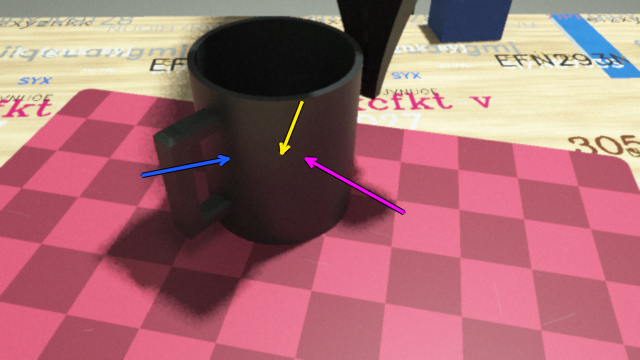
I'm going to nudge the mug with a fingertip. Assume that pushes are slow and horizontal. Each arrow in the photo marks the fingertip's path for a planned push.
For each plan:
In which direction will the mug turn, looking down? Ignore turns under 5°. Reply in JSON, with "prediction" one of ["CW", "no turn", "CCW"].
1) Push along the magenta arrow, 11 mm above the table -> {"prediction": "CCW"}
